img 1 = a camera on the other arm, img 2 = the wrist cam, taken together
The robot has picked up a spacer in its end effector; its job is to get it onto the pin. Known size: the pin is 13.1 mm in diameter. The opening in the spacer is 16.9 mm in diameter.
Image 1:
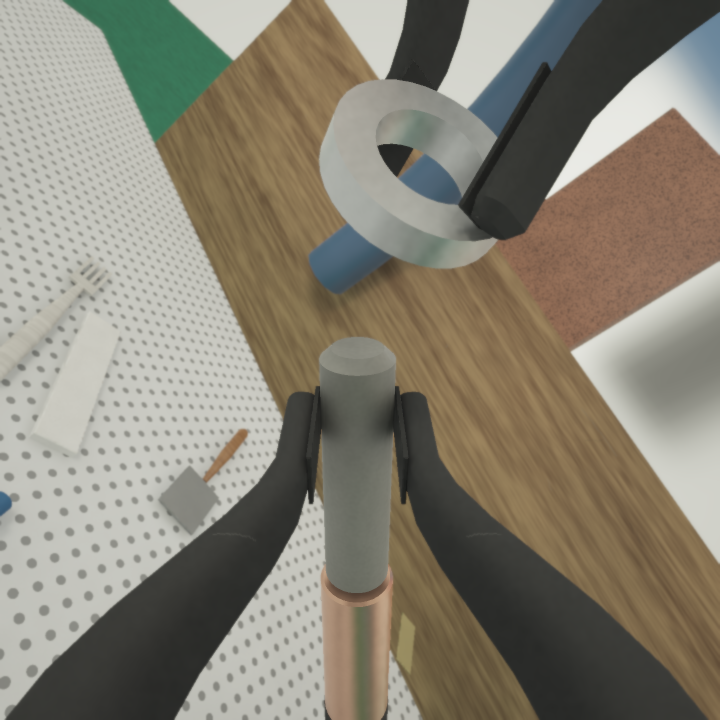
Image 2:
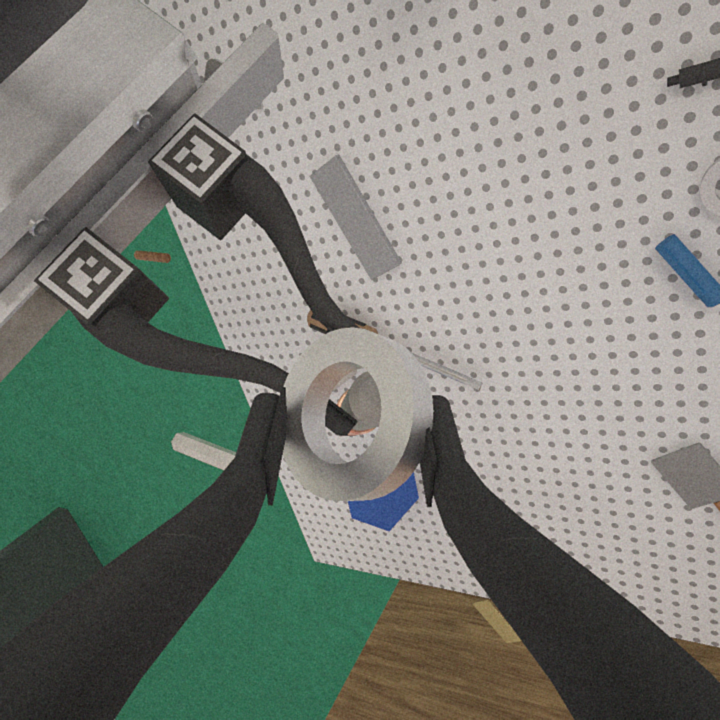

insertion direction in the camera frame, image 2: [-0.08, 0.15, 0.99]
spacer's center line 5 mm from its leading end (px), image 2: (343, 412)
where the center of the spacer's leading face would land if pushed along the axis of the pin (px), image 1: (405, 350)
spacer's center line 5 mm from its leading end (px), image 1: (428, 162)
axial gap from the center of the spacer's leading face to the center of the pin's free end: 26.0 mm

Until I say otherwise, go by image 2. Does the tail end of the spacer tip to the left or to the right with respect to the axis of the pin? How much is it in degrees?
41 degrees left

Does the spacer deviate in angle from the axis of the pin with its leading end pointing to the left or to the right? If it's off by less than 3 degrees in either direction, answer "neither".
right
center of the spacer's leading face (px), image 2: (361, 415)
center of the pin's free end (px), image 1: (357, 347)

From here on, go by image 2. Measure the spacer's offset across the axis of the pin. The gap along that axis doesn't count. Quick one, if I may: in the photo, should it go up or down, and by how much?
Up, 5.4 mm
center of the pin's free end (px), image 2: (378, 396)
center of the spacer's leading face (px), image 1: (412, 187)
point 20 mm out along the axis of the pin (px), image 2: (390, 388)

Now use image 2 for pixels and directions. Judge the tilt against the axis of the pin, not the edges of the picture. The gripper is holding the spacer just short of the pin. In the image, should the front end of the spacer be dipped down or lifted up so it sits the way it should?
up

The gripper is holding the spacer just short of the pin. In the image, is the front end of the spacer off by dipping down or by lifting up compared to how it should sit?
down

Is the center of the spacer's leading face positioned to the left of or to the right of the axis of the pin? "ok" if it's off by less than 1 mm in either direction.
left

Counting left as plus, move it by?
-5.8 mm
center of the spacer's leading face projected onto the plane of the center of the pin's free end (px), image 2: (352, 421)
